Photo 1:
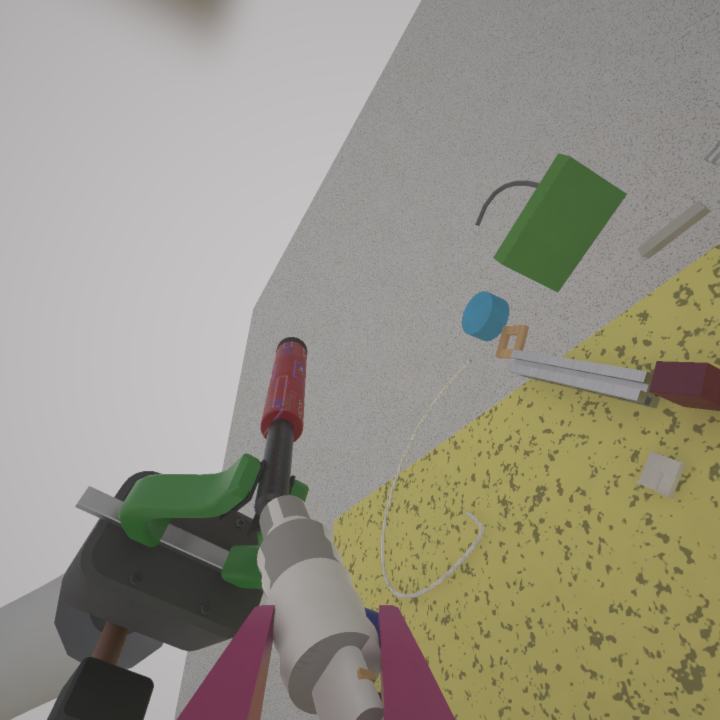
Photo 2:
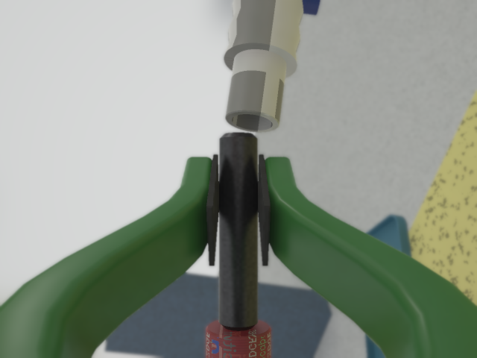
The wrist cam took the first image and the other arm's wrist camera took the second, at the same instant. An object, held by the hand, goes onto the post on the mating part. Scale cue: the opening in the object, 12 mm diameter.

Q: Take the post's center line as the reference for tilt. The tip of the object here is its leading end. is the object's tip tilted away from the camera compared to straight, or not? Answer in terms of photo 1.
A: yes
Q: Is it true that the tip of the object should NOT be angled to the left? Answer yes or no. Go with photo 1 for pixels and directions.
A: yes
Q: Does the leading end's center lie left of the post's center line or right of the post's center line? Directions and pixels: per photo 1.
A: Right
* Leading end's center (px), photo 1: [284, 517]
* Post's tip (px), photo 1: [270, 510]
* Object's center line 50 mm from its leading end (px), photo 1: [323, 635]
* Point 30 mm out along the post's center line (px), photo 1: [261, 581]
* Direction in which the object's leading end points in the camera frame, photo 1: [-0.32, -0.25, 0.91]
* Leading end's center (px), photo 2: [252, 122]
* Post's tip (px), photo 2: [238, 133]
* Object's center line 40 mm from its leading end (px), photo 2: [268, 4]
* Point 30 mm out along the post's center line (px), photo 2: [238, 29]
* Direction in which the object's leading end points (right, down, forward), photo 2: [-0.14, 0.96, -0.25]
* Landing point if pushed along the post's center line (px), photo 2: [252, 134]
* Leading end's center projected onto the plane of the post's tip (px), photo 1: [285, 509]
